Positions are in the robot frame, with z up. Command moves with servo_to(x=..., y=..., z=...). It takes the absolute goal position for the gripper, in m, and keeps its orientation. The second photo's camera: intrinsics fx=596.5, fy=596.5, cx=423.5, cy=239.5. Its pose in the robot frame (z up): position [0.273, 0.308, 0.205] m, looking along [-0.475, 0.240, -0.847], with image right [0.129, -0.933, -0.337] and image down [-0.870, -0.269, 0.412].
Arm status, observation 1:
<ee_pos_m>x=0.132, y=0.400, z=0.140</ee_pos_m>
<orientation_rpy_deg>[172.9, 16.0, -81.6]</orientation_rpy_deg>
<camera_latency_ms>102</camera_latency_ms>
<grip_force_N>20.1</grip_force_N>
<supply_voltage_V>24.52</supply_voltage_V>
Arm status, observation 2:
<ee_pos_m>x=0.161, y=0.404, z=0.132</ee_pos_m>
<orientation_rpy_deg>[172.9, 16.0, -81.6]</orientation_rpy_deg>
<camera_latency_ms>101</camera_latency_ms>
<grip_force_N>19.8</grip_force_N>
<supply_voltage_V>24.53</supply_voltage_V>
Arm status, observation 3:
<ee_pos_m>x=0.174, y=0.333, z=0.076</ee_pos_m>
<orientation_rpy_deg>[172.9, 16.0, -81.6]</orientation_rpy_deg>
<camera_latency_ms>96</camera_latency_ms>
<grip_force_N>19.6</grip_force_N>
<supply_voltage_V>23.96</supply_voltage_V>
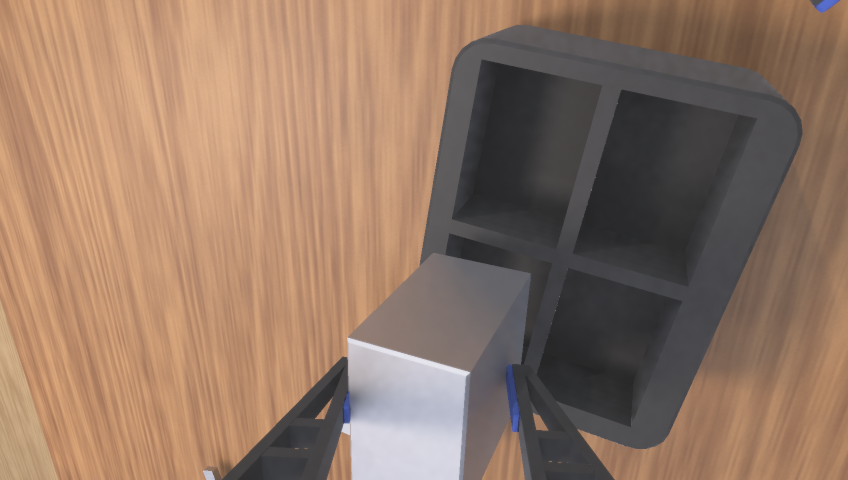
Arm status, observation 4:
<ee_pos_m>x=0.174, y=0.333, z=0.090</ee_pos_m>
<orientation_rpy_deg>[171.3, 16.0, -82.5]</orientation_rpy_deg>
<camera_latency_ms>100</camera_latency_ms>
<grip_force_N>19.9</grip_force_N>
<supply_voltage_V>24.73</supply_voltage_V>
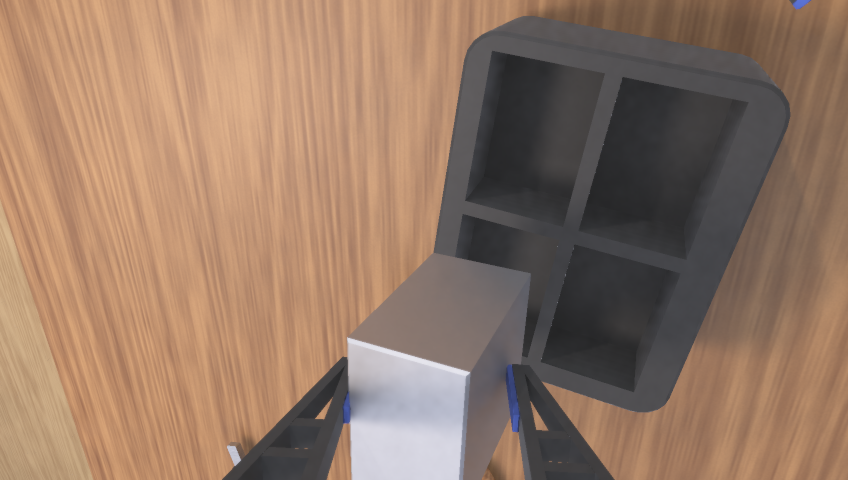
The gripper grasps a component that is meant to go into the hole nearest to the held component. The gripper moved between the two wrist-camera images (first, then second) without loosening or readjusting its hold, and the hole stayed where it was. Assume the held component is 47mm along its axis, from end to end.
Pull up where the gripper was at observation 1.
x=0.132, y=0.400, z=0.140

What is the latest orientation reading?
[171.3, 16.0, -82.5]

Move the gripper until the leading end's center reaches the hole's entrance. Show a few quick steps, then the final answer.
Now at x=0.174, y=0.333, z=0.090
Move by x=-0.001, y=0.000, z=-0.026
x: 0.174 - 0.001 = 0.173
y: 0.333 + 0.000 = 0.333
z: 0.090 - 0.026 = 0.064
Final answer: servo_to(x=0.173, y=0.333, z=0.064)

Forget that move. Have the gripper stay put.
servo_to(x=0.174, y=0.333, z=0.090)
